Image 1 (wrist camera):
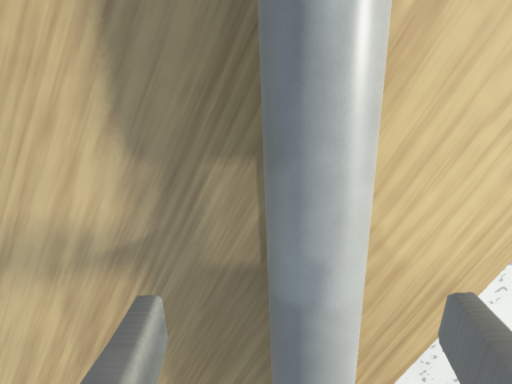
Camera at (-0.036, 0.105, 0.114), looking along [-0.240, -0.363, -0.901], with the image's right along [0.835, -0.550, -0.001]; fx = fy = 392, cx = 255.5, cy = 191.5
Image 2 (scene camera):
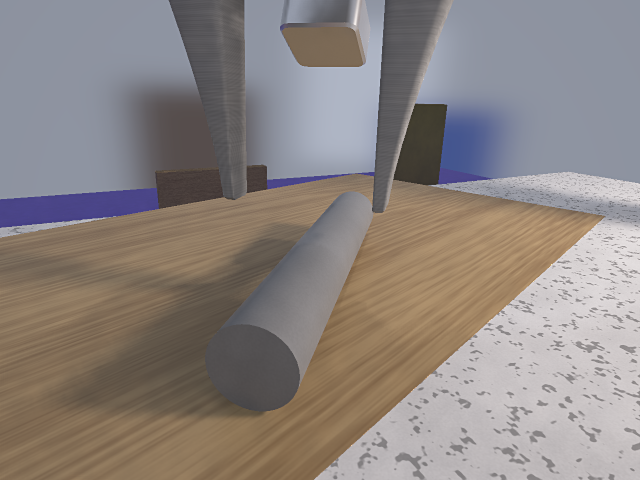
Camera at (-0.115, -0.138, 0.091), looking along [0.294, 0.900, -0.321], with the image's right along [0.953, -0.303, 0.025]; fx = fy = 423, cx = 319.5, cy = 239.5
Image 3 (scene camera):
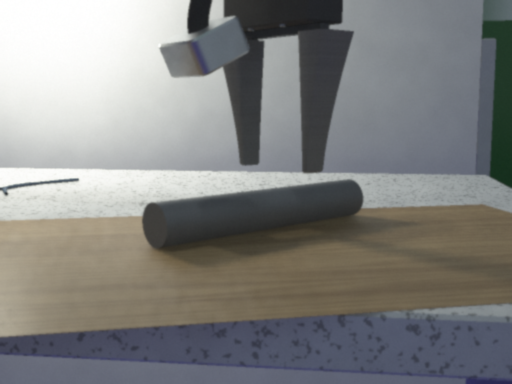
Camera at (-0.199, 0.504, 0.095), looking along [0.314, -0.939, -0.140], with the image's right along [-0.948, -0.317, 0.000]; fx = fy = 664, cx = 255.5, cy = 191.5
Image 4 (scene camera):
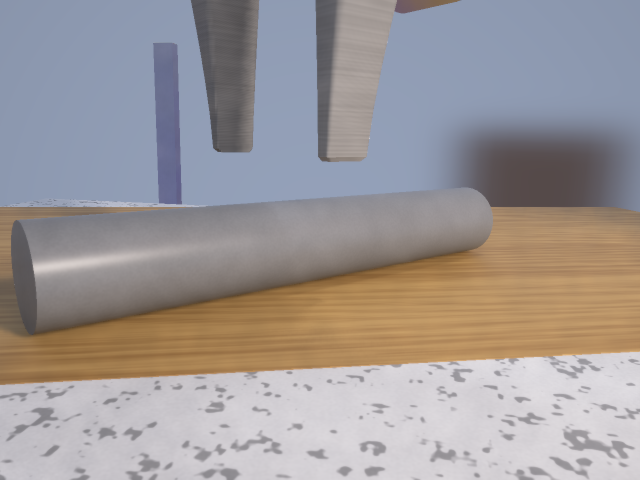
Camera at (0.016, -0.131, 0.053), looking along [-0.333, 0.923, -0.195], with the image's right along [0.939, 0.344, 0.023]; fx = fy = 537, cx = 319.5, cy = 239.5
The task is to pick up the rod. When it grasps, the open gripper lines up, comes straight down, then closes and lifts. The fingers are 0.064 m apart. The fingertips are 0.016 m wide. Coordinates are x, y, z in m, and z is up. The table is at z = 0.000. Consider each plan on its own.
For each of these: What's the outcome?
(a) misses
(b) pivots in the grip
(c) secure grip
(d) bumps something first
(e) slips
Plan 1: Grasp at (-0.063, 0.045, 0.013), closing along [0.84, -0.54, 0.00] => c
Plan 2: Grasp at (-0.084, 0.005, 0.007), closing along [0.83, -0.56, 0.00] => c
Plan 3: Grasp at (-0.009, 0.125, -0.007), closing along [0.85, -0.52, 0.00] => d
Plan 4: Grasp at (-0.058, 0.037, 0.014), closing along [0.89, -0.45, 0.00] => c
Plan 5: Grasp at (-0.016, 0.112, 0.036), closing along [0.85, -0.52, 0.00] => a
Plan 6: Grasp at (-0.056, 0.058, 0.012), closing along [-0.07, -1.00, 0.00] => d
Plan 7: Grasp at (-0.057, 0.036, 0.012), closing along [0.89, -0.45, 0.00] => c
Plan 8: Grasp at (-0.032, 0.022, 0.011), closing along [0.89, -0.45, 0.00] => d
